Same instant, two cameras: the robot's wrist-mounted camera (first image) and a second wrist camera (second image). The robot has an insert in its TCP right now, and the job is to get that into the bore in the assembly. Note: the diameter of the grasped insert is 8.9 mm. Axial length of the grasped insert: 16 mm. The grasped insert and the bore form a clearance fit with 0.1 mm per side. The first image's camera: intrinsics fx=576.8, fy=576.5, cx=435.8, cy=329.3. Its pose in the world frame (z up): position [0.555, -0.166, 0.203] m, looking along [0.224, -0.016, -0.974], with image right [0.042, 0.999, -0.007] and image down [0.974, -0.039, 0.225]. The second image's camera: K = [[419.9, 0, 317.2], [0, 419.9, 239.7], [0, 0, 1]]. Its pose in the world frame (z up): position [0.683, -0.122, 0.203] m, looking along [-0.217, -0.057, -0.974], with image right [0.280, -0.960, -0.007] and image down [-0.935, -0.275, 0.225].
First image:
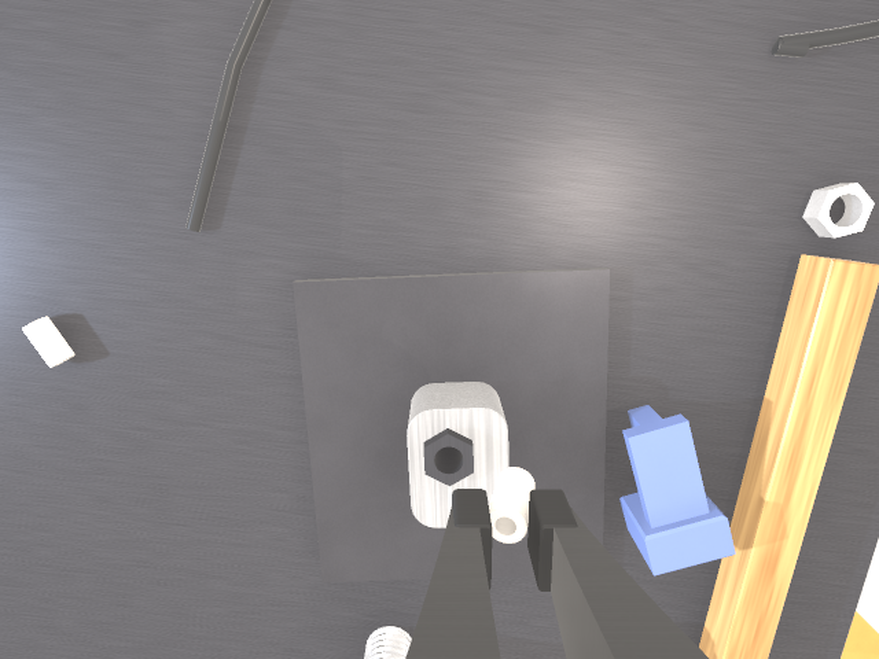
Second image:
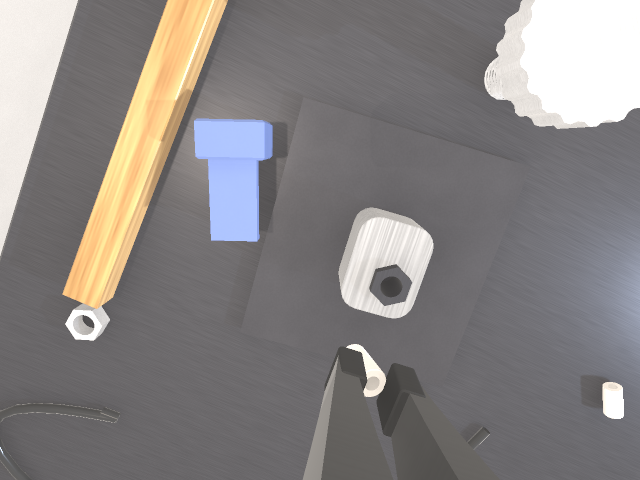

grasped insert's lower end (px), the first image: (516, 483)
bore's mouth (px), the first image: (448, 460)
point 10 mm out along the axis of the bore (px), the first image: (449, 475)
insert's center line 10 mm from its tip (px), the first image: (509, 508)
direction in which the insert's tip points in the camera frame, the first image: [0.26, -0.30, 0.92]
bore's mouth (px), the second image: (391, 286)
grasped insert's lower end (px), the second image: (353, 356)
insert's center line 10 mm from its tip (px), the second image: (364, 372)
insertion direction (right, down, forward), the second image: [0.01, -0.22, 0.97]
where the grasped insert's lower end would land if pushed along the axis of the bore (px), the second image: (345, 307)
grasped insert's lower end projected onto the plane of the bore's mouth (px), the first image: (498, 416)

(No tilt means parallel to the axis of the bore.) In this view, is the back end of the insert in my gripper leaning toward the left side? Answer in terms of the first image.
Yes

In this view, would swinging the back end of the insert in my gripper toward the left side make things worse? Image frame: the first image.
Yes

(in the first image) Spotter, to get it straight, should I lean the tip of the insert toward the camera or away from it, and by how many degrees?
Away from the camera, 3°

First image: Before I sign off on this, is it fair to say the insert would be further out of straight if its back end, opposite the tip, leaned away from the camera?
Yes

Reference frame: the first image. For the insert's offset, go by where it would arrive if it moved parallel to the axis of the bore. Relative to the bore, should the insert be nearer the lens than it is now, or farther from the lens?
Farther

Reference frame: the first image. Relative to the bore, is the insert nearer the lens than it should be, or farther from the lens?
Nearer
